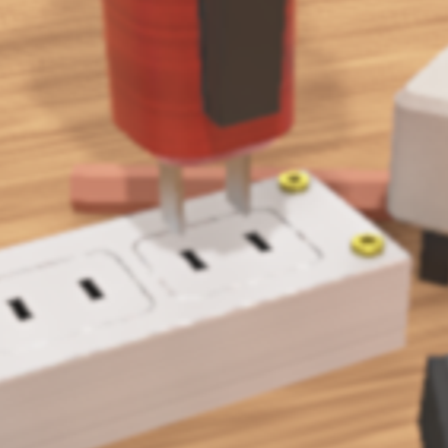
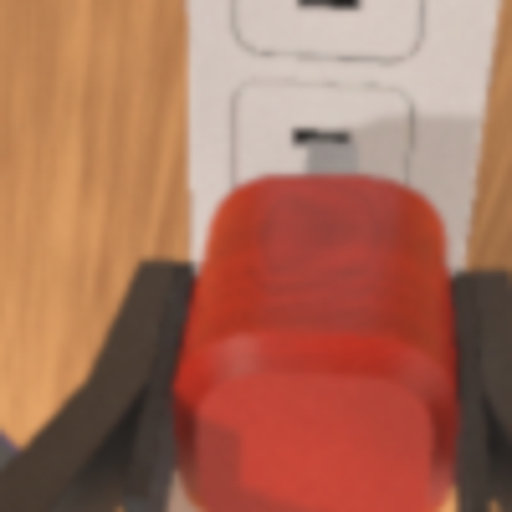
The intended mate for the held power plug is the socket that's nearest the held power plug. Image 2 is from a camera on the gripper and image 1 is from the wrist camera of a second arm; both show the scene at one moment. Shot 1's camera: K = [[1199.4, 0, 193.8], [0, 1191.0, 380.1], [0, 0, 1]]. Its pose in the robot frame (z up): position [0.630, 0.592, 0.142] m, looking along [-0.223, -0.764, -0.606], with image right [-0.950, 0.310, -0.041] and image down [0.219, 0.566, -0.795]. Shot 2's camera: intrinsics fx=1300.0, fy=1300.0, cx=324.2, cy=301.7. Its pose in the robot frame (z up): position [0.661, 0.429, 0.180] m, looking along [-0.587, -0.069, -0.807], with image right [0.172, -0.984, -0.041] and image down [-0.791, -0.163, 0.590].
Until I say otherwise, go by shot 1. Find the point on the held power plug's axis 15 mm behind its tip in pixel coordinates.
[203, 139]
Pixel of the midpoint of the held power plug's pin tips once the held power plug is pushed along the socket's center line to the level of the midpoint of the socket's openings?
[207, 250]
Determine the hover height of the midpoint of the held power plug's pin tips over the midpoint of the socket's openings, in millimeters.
6.5 mm
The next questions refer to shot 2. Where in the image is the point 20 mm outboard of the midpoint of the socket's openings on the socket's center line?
[312, 267]
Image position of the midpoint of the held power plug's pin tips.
[332, 190]
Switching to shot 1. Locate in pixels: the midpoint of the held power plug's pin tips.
[206, 218]
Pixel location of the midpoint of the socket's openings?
[226, 251]
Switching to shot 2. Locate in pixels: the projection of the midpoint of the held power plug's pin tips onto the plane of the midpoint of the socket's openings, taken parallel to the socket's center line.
[334, 164]
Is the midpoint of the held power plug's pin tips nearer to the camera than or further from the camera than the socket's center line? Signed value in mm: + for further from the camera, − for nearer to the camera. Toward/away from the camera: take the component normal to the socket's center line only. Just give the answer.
-2.8
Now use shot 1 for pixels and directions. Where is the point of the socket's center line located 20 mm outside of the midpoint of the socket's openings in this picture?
[223, 148]
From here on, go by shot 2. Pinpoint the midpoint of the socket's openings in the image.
[319, 181]
